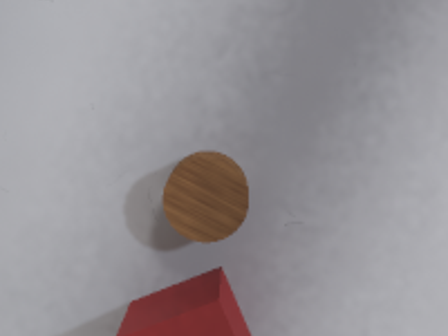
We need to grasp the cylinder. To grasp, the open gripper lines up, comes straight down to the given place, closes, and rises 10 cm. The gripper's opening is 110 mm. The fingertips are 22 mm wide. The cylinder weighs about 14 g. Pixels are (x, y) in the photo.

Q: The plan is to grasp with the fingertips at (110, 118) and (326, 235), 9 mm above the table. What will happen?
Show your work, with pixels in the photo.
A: Way in: clear.
The fingers overlap it by 12 mm from their tips.
Width at the pads: 37 mm
Once gripped, the pads press on it head-on.
Weight: about 14 g
Center of mass: (206, 196), 10 mm horizontally from the middle of where it's gripped
The pads can hold that.
Answer: It's held firmly, and lifts cleanly.
